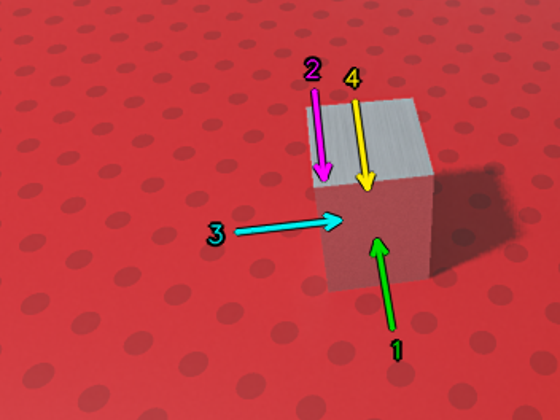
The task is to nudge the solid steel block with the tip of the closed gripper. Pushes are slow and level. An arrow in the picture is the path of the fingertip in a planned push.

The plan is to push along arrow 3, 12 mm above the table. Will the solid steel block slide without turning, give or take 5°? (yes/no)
yes
